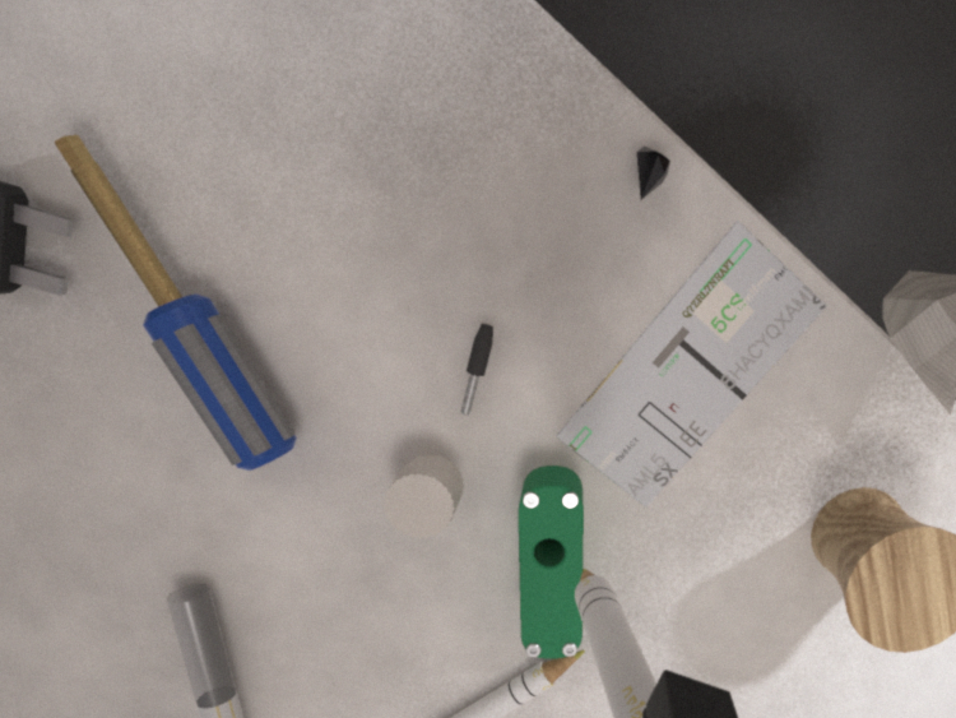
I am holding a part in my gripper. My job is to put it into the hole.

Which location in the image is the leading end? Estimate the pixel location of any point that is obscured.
[584, 570]
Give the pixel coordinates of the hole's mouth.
[549, 553]
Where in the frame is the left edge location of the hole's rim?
[533, 553]
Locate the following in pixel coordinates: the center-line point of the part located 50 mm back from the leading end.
[609, 633]
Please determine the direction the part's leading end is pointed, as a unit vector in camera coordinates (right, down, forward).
[-0.20, -0.22, 0.95]
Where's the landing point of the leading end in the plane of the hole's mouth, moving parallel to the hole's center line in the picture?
[583, 519]
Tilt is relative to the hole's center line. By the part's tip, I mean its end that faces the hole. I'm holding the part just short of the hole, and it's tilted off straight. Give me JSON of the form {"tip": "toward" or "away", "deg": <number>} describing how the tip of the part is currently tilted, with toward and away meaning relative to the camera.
{"tip": "away", "deg": 6}
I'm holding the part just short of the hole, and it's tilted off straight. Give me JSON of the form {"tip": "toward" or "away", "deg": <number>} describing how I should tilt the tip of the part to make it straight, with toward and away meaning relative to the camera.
{"tip": "toward", "deg": 6}
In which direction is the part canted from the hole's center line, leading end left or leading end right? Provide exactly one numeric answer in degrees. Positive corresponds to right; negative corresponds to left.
-7
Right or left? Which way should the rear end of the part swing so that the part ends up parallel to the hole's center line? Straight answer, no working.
left
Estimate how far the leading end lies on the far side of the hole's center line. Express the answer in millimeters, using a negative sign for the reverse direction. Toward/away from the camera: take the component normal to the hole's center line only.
-15.6
